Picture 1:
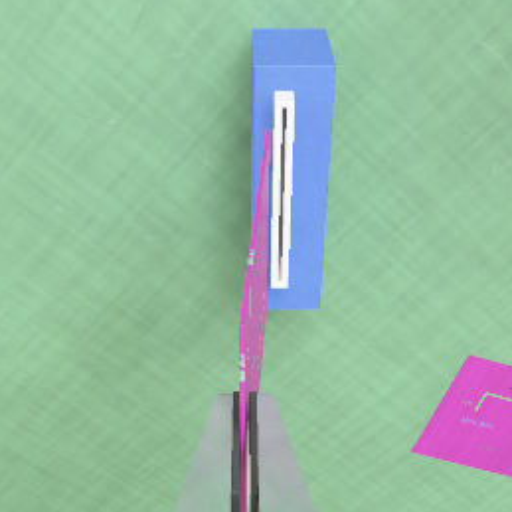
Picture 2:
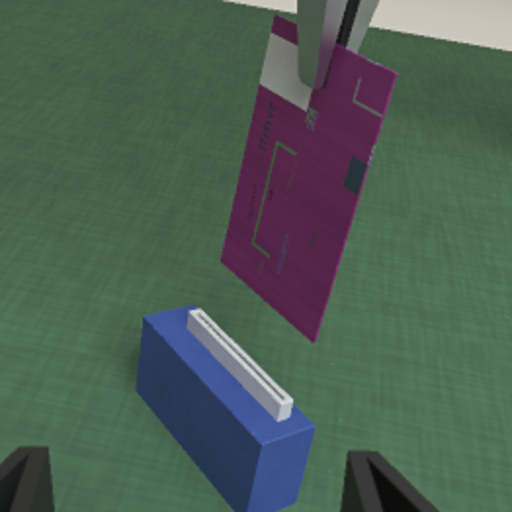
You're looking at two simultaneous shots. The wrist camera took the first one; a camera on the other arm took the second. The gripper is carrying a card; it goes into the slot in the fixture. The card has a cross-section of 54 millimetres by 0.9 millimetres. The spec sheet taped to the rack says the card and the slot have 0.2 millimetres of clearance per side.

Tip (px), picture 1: (266, 228)
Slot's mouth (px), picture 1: (281, 201)
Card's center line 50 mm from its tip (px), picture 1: (254, 336)
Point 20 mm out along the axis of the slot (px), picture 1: (284, 234)
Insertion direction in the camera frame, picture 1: [0.00, -0.61, 0.79]
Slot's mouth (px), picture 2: (238, 352)
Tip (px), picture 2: (264, 300)
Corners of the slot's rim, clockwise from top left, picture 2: (197, 313), (200, 313), (283, 395), (280, 396)
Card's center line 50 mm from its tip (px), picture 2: (300, 160)
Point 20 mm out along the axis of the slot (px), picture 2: (246, 304)
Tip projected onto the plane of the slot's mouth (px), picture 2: (254, 353)
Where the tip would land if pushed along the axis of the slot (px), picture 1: (264, 192)
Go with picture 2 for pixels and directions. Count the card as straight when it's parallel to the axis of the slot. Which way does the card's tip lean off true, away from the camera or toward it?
Toward
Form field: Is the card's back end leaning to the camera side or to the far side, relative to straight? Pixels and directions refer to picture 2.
The back end leans 3° to the far side.
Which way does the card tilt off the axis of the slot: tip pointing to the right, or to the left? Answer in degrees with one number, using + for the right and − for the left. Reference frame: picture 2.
-3
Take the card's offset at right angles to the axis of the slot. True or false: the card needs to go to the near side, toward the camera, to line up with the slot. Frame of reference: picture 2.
True
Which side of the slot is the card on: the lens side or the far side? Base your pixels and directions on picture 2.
the far side
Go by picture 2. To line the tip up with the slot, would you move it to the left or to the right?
Left
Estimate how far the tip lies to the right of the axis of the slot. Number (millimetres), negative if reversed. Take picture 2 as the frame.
5.6
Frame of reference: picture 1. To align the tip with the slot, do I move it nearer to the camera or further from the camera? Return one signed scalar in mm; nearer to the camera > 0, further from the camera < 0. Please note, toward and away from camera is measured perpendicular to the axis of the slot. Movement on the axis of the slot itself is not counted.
-3.2
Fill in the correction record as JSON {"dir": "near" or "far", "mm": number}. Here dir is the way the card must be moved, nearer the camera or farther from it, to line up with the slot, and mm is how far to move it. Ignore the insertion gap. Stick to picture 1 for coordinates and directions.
{"dir": "far", "mm": 3.2}
